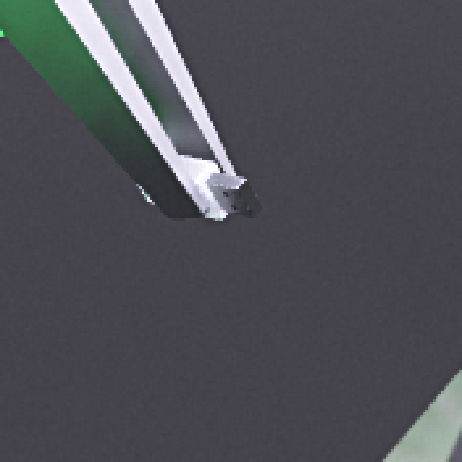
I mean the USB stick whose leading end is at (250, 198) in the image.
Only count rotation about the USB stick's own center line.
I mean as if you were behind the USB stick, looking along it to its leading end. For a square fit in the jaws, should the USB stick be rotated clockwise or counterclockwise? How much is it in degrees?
counterclockwise, 9°
